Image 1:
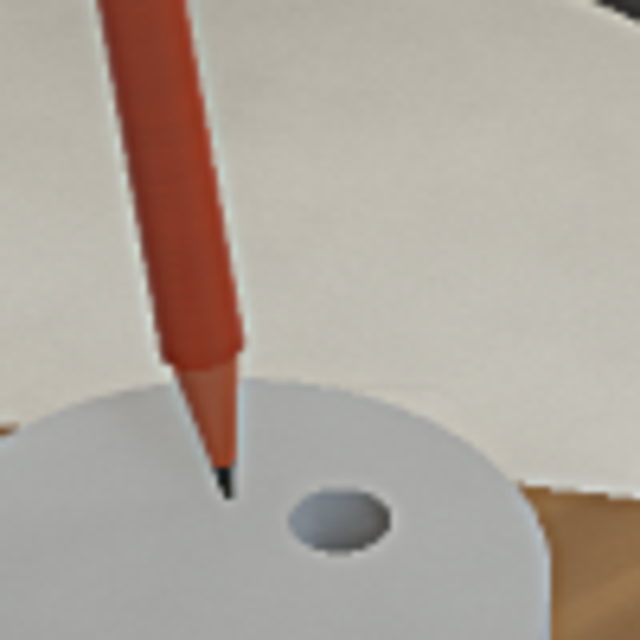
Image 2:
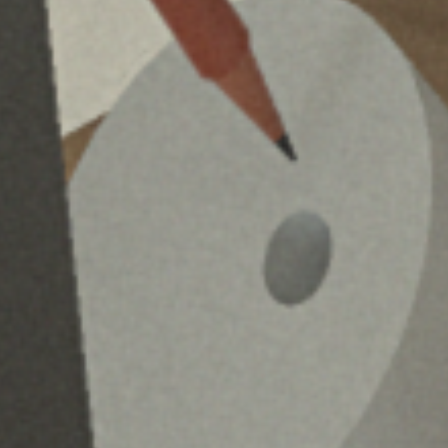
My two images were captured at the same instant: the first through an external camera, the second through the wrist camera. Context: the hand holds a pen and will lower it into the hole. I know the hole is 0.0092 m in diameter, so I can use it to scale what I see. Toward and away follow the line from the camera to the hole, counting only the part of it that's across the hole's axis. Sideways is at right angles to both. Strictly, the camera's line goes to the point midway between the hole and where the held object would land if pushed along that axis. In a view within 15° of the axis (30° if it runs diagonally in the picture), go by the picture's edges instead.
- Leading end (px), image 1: (229, 497)
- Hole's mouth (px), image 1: (340, 520)
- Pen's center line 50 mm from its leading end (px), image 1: (144, 16)
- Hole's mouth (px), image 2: (297, 256)
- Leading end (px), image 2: (293, 159)
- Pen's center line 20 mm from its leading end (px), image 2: (206, 24)
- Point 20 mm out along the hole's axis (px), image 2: (193, 138)
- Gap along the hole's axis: 0 mm
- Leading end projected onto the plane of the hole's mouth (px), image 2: (294, 160)
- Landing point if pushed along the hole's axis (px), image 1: (229, 499)

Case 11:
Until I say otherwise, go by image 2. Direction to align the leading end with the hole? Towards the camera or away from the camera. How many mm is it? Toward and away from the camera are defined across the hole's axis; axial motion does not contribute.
Towards, 8 mm

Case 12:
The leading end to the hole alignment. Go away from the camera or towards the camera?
Towards

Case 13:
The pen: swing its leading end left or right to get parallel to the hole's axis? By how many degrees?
Right, 7 deg

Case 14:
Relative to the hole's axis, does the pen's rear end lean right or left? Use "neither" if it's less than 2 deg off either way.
Right

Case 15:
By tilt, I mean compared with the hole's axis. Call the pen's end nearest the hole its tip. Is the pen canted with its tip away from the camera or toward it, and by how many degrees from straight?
Tip toward the camera, 5°

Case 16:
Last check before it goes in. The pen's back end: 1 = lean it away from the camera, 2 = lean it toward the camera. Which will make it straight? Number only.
2

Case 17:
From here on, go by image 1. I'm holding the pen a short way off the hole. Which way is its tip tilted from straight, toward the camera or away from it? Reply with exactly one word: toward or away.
toward

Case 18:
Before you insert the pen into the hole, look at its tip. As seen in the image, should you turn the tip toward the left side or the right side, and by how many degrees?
The left side, 7 degrees
